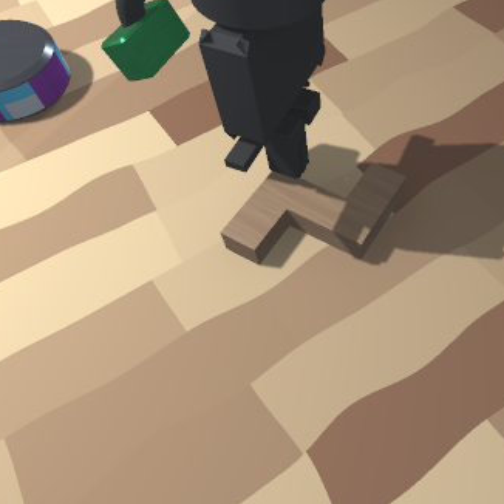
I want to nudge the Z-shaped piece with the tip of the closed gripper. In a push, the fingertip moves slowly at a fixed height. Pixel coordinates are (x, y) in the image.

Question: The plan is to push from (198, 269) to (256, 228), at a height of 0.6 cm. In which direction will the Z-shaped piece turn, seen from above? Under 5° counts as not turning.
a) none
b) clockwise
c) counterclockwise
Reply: b
